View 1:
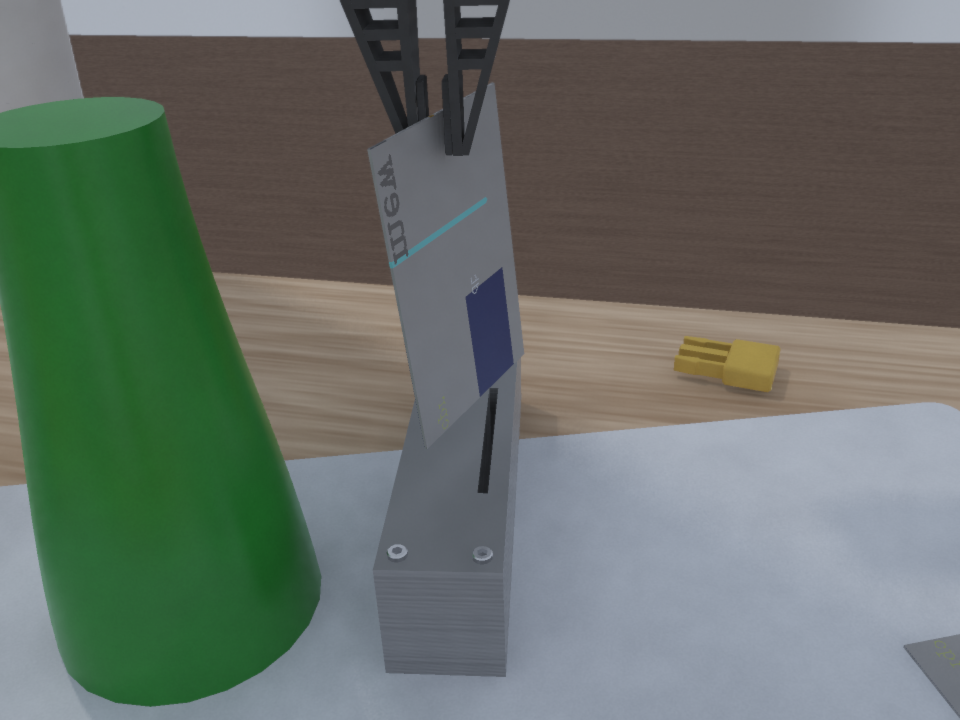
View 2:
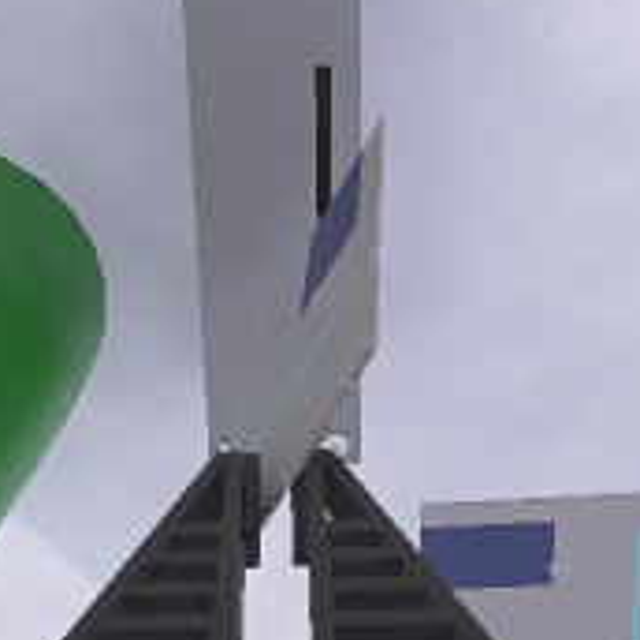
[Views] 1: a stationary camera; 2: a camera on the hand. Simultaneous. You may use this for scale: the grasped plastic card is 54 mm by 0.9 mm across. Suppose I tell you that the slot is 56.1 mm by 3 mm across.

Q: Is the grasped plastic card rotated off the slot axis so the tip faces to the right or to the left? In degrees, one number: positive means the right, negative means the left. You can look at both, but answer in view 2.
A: +5
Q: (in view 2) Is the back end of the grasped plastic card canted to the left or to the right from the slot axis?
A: left
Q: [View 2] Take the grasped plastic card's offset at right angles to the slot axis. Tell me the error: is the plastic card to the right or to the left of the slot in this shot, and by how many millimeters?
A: To the left, 2.8 millimeters
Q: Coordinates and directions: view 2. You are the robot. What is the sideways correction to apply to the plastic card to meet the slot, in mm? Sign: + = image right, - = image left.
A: +2.8 mm
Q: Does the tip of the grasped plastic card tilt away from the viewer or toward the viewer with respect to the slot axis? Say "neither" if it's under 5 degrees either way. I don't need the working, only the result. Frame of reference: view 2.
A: neither
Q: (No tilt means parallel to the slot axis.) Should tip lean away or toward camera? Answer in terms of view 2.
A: away
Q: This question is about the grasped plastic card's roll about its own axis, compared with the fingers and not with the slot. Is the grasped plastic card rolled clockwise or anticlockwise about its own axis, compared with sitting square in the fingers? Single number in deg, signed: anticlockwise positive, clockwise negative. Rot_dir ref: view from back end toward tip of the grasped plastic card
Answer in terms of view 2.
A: -29
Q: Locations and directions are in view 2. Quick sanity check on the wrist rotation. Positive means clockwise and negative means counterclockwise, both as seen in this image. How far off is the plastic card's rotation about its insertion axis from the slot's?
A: 29°
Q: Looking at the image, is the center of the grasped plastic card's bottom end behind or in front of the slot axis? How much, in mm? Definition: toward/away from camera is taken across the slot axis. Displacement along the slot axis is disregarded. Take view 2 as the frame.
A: 0.9 mm behind
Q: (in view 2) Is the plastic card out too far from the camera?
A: Yes
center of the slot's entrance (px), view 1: (488, 435)
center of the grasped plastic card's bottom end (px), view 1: (477, 398)
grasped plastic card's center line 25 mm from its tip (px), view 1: (467, 325)
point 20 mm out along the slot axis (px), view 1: (486, 380)
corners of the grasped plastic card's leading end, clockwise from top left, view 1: (427, 446), (519, 355), (522, 356), (430, 446)
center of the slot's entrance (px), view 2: (324, 206)
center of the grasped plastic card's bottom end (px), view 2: (312, 239)
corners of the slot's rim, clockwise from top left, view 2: (314, 65), (330, 65), (333, 334), (319, 334)
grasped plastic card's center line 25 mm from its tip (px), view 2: (304, 299)
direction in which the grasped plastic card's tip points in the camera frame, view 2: [0.08, -0.48, 0.87]
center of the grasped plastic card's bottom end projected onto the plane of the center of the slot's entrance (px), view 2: (310, 211)
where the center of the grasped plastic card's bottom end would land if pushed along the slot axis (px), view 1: (479, 437)
